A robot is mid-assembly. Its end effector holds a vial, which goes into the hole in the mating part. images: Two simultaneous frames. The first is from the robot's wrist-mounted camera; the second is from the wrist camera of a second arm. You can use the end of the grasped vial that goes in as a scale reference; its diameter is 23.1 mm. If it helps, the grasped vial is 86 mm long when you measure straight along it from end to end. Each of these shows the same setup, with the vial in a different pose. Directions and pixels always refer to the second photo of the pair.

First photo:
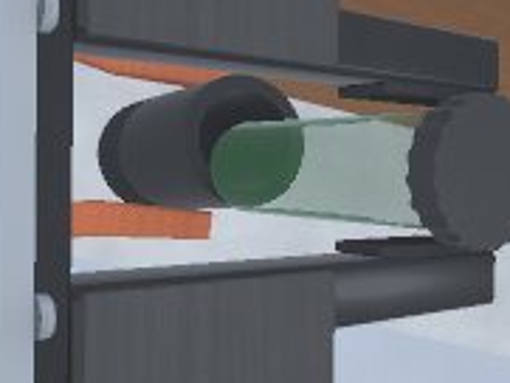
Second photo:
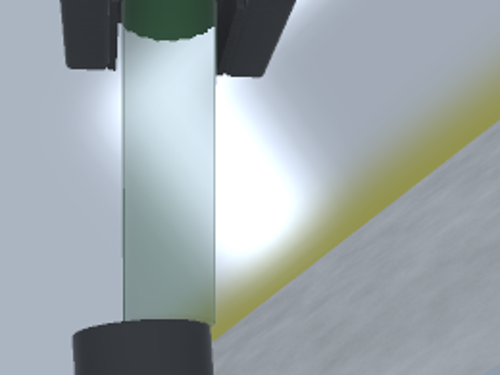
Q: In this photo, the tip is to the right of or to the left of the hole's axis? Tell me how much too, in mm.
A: 7.0 mm right
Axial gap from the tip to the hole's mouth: 0.9 mm

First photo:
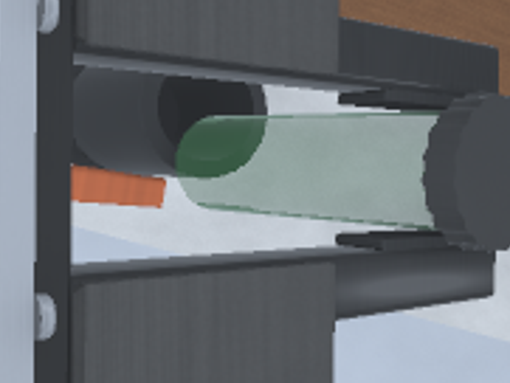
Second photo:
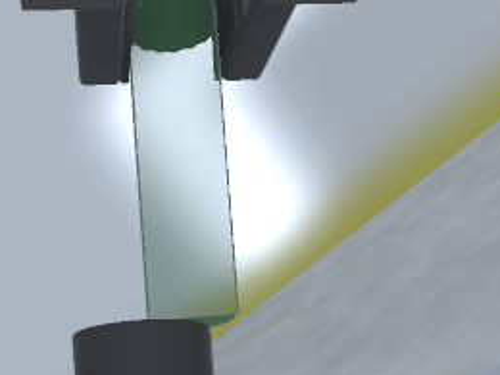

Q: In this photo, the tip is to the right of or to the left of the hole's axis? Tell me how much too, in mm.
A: 13.1 mm right
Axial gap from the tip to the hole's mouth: 2.5 mm

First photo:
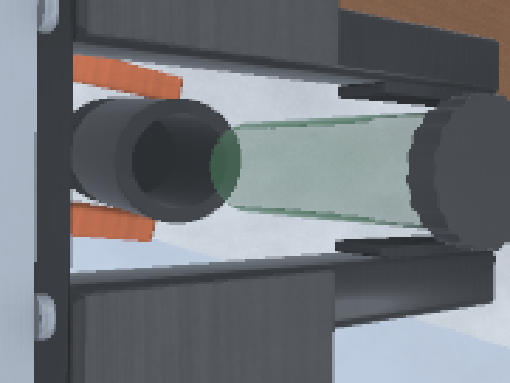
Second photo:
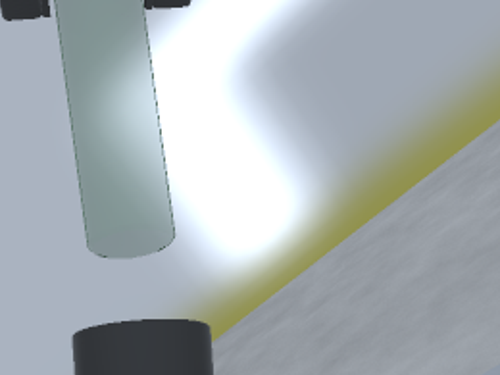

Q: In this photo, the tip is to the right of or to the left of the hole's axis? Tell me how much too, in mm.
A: 0.8 mm left
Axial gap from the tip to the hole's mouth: 23.9 mm
